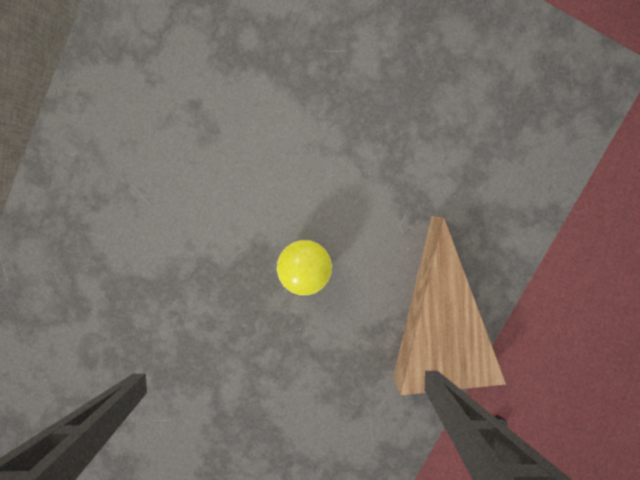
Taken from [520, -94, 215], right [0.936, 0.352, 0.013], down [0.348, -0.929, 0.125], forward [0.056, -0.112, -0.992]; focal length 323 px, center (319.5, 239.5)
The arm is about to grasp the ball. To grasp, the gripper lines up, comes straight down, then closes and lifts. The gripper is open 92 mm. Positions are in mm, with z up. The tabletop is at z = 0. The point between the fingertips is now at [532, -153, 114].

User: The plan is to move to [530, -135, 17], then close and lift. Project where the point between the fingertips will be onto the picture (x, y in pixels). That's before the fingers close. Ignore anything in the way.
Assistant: [308, 266]

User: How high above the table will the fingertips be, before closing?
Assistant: 17 mm

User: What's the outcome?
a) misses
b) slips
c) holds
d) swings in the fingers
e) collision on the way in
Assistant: c

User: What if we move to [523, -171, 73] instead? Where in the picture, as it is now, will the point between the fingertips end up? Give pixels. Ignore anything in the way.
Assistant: [263, 359]
